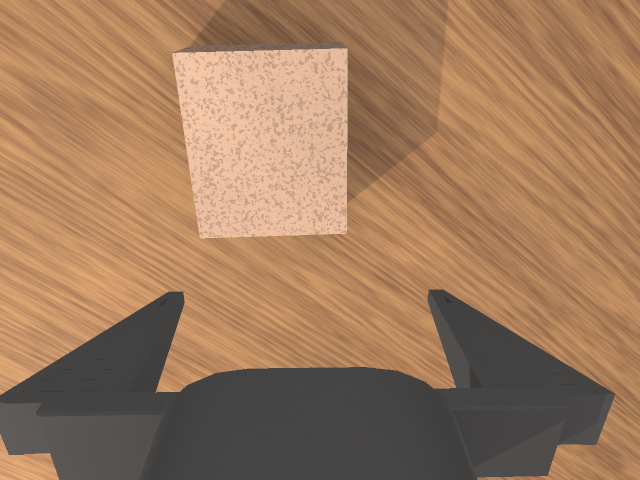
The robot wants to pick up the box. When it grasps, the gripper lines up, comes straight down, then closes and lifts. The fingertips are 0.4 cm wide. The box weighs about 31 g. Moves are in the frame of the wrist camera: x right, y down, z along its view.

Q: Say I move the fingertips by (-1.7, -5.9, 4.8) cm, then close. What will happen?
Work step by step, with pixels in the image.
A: Open fingertips: (177, 139) and (361, 139)
Their height above the table: 1.0 cm
Way in: clear.
The fingers overlap it by 1.8 cm from their tips.
Width at the pads: 6.0 cm
Once gripped, the pads press on it head-on.
Weight: about 31 g
Center of mass: (269, 141), 0.0 cm horizontally from the middle of where it's gripped
The pads can hold that.
Answer: It's held firmly, and lifts cleanly.
